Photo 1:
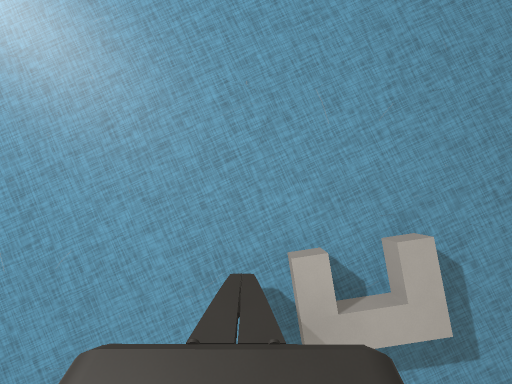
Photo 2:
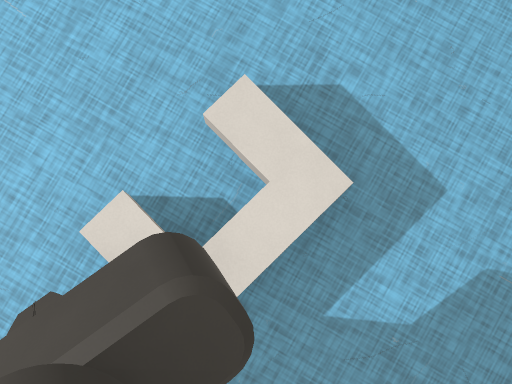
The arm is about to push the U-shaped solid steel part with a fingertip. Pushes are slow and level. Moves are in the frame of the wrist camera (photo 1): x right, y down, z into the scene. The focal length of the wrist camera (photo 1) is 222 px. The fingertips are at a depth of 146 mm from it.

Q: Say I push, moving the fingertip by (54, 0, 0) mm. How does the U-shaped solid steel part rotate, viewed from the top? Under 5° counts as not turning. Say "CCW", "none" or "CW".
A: CW

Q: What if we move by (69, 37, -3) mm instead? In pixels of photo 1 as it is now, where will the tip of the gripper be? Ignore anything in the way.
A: (348, 335)

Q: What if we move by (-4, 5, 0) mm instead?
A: (236, 283)

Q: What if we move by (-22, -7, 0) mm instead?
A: (208, 265)
